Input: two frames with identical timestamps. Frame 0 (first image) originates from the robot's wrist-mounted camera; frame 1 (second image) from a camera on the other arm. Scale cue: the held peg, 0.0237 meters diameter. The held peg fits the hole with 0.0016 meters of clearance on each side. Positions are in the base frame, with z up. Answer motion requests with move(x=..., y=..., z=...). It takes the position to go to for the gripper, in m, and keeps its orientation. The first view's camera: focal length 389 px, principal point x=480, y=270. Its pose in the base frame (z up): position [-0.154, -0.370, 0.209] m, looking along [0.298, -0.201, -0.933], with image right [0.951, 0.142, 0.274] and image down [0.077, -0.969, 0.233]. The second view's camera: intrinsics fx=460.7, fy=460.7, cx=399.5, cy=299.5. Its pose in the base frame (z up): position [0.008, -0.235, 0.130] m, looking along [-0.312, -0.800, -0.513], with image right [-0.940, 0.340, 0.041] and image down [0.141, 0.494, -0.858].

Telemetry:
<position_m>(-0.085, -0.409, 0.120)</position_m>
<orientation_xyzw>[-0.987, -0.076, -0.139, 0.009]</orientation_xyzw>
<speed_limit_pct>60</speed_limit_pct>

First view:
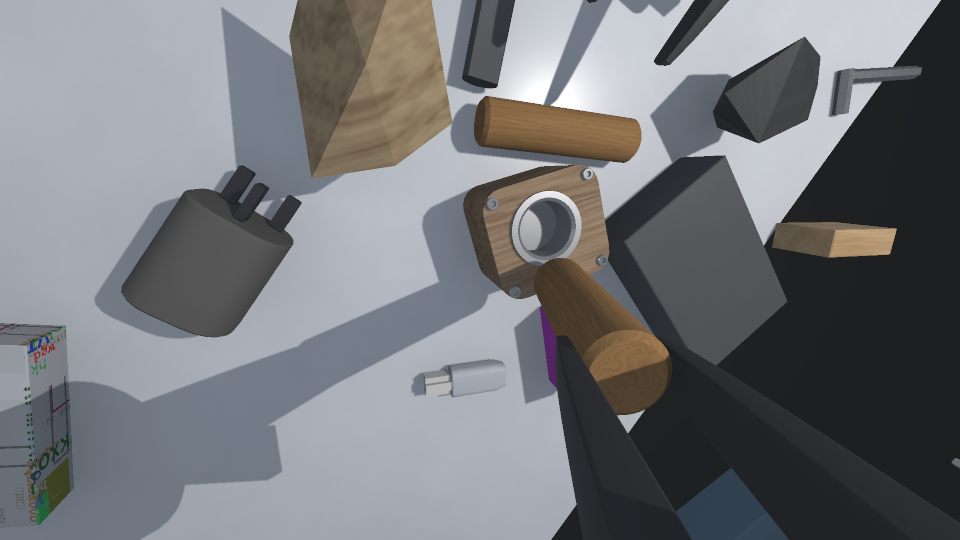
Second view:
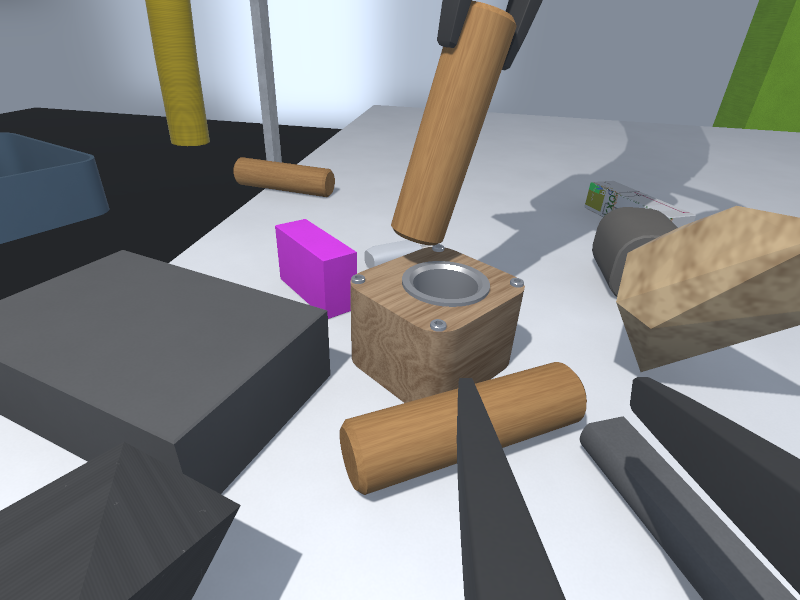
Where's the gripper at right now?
(-0.085, -0.409, 0.120)

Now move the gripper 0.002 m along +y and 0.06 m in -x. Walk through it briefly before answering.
Now at (-0.085, -0.409, 0.120)
Move by (-0.060, 0.002, 0.000)
x: -0.085 - 0.060 = -0.145
y: -0.409 + 0.002 = -0.407
z: 0.120 + 0.000 = 0.120
Answer: move(x=-0.145, y=-0.407, z=0.120)
